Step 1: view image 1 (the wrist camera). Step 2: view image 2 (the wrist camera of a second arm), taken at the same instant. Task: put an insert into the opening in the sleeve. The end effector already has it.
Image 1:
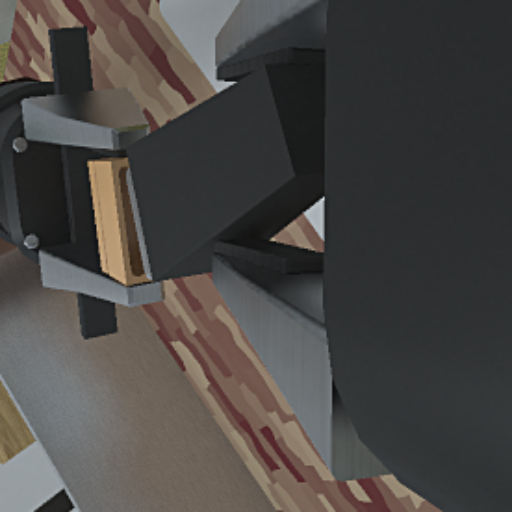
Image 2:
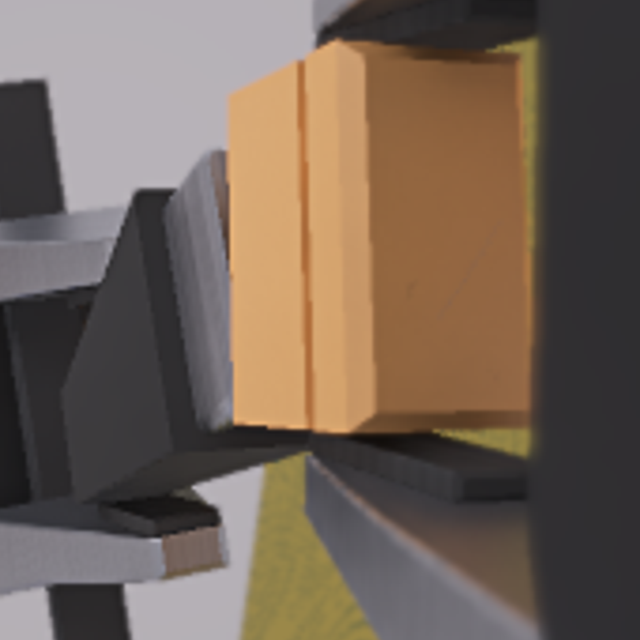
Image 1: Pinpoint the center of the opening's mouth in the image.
[150, 218]
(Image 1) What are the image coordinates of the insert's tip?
[159, 220]
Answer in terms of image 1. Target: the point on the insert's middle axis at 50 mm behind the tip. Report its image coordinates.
[251, 157]
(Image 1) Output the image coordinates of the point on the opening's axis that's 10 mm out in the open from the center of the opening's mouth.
[165, 222]
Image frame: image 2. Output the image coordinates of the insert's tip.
[285, 263]
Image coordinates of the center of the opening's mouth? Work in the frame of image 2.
[312, 258]
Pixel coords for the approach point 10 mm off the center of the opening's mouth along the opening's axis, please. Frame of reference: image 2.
[269, 266]
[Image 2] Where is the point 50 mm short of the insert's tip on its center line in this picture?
[142, 407]
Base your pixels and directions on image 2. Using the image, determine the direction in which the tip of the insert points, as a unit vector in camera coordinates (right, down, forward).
[0.25, -0.40, -0.88]
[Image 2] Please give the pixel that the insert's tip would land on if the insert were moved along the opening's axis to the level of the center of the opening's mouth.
[312, 258]
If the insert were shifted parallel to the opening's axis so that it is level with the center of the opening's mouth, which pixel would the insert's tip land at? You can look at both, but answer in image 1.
[151, 218]
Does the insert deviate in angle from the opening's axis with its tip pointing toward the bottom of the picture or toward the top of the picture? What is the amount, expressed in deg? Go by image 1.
down, 17°
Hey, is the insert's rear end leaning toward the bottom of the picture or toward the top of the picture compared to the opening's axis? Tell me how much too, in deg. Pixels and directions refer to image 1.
up, 17°
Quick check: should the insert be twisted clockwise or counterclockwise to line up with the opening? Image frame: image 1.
counterclockwise
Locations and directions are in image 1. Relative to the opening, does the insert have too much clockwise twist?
Yes.
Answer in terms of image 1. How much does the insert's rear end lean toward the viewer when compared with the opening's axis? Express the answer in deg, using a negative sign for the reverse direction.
+6
